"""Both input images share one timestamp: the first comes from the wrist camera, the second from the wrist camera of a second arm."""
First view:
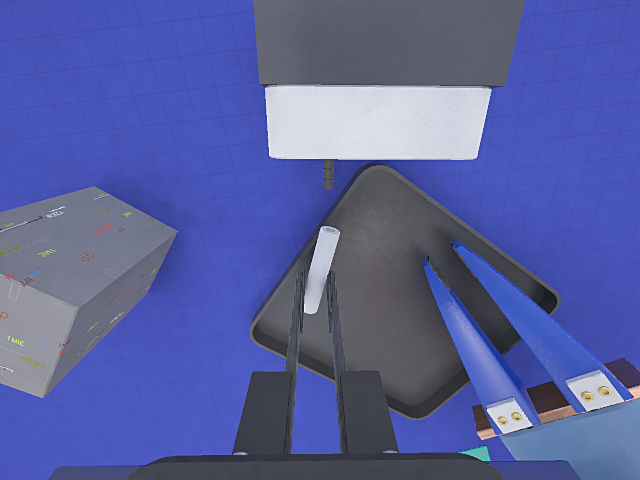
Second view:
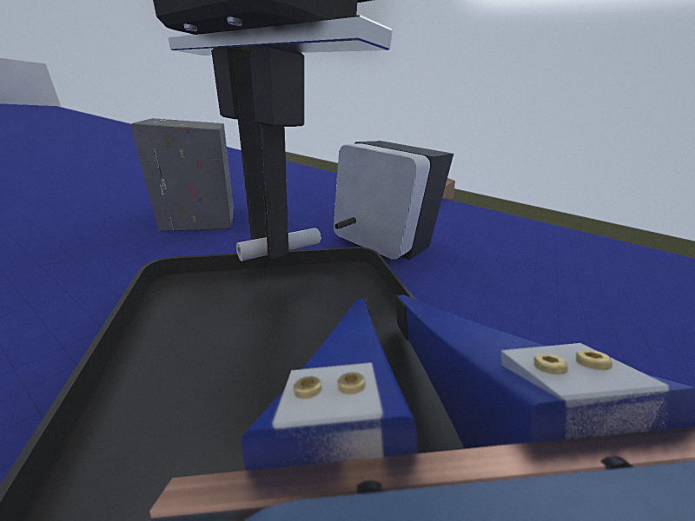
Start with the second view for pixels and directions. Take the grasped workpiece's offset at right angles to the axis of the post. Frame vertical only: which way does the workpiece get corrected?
Toward the top

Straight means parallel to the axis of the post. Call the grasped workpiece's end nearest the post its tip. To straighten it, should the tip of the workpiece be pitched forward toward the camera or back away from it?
The tip should be pitched back away from the camera.

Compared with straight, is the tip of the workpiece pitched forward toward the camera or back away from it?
The tip is pitched forward toward the camera.

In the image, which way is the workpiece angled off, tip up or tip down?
Tip down

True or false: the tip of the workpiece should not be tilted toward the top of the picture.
False

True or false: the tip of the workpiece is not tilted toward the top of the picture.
True

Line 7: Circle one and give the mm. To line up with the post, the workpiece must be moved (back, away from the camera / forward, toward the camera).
Back, away from the camera, 1 mm

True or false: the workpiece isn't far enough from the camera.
True
